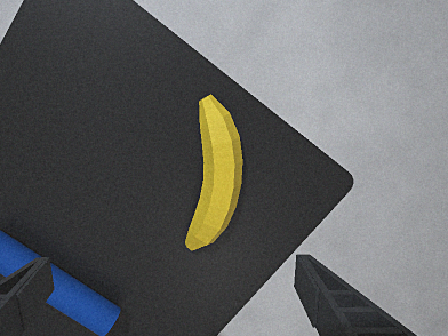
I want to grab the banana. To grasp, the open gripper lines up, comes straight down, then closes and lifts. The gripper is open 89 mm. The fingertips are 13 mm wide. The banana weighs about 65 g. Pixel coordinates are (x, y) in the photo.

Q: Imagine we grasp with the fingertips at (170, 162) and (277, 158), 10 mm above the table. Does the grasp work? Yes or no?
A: Yes
